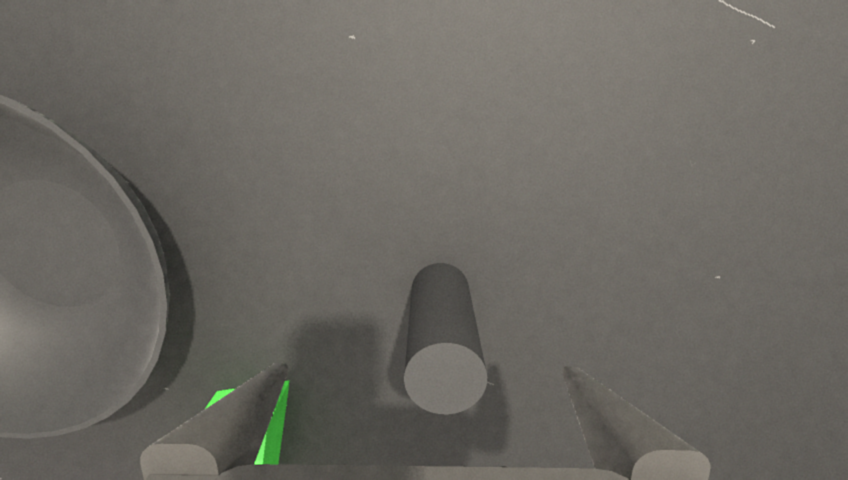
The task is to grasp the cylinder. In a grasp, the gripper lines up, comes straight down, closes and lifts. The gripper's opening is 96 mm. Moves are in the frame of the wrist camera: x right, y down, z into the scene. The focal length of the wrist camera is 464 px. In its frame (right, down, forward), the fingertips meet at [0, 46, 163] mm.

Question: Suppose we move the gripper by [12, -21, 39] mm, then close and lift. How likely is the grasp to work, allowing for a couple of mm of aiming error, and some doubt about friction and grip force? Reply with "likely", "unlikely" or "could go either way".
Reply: unlikely
